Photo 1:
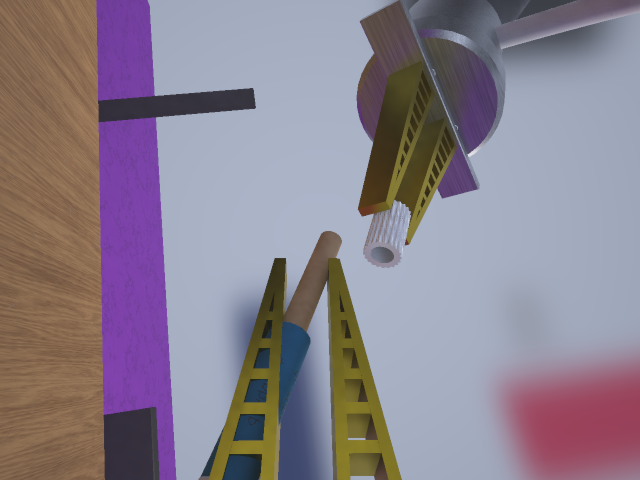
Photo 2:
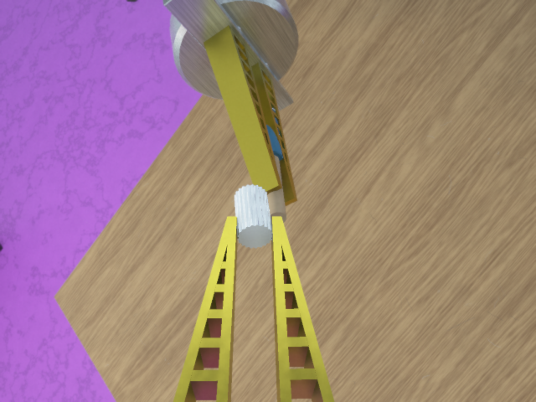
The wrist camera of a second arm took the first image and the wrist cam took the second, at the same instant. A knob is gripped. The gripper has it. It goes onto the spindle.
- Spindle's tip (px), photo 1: (331, 239)
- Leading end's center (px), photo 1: (382, 255)
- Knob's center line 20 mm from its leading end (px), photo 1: (391, 218)
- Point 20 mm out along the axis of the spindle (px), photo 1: (345, 206)
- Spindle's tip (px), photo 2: (277, 218)
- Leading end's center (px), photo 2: (250, 196)
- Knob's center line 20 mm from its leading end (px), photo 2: (254, 231)
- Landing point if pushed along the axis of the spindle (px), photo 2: (250, 195)
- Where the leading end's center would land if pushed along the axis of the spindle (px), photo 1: (381, 256)
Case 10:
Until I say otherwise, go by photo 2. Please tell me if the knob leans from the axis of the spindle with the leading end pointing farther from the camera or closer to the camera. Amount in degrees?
0°
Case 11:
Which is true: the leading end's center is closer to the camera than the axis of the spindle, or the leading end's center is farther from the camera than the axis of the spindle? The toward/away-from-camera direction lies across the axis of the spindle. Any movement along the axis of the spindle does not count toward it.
Closer
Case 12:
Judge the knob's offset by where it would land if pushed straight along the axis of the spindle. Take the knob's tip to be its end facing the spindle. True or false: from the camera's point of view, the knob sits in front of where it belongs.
True
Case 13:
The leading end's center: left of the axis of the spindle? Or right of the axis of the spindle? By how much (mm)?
Left, 11 mm
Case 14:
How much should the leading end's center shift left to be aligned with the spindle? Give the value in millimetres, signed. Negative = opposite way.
-11
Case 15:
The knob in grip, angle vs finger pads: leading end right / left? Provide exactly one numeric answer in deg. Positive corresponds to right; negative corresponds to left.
-5
